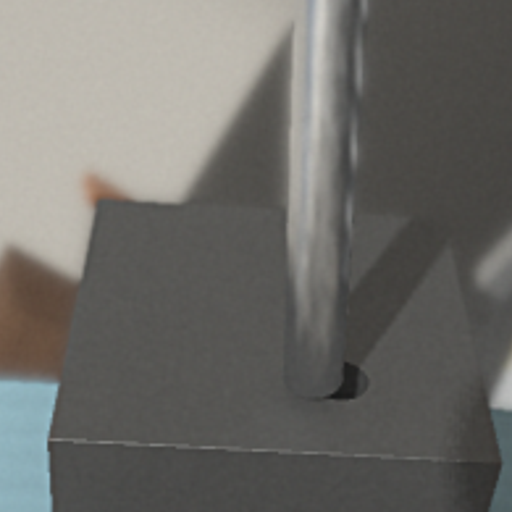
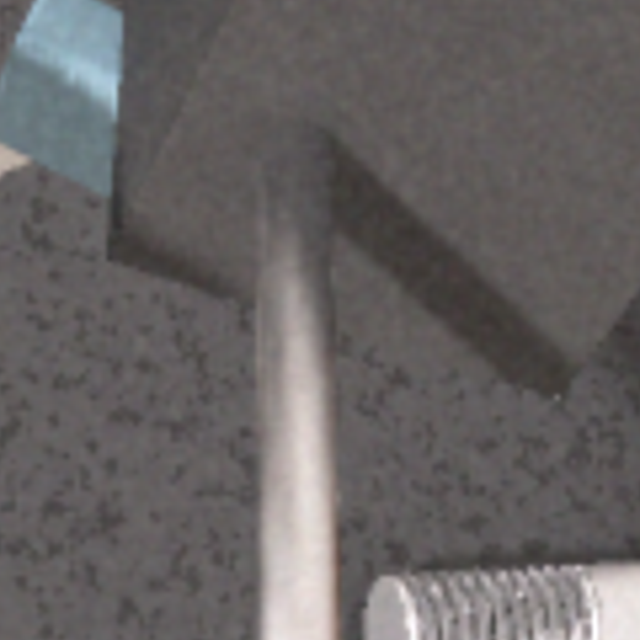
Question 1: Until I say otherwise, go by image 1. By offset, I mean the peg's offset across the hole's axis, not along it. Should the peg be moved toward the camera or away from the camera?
away from the camera
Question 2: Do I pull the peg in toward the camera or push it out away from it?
Push it out away from the camera, 1.1 mm.
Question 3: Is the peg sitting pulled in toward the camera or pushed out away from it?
Pulled in toward the camera, 1.1 mm.
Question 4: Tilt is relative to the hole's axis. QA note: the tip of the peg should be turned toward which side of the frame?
Left
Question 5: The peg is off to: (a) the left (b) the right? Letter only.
a
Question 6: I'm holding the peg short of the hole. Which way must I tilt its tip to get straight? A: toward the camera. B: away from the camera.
A
